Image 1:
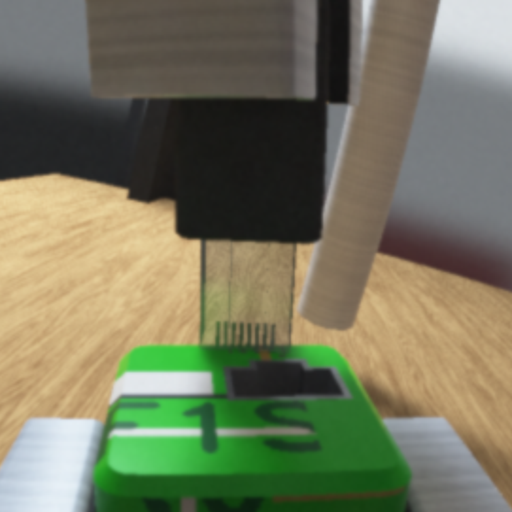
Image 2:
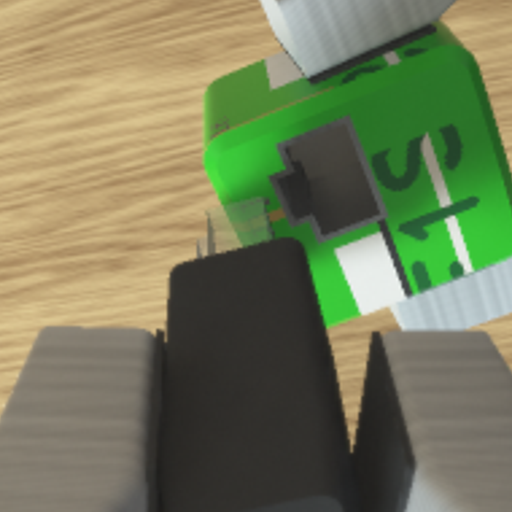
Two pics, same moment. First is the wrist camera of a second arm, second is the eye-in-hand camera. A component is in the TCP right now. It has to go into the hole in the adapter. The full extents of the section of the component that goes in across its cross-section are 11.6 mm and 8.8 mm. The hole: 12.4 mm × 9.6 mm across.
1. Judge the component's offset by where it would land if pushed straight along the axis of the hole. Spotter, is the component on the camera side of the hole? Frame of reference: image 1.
No
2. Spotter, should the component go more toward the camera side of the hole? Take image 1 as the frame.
Yes
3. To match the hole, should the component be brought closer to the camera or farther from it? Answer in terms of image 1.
Closer
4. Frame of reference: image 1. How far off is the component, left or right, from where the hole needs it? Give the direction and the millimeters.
5 mm left
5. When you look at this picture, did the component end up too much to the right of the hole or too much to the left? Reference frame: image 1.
left
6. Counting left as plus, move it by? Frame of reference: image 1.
-5 mm
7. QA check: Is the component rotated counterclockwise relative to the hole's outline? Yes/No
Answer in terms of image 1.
No
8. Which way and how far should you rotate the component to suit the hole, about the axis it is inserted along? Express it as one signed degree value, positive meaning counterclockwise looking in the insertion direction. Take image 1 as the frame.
+8°
